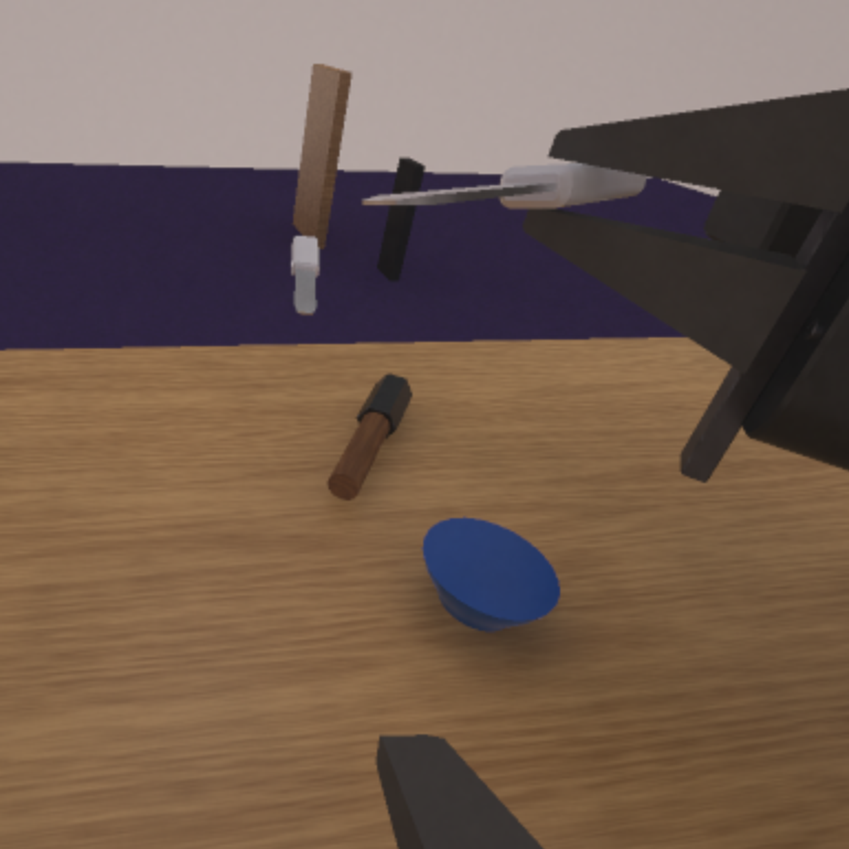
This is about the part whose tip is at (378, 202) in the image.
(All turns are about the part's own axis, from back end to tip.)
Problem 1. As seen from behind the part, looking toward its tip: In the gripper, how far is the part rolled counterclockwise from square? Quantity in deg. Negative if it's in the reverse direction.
-14
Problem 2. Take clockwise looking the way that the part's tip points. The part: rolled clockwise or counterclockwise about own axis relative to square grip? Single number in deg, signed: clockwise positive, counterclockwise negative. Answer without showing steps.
14
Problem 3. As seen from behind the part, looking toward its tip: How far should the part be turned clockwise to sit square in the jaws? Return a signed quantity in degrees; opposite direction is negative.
-14
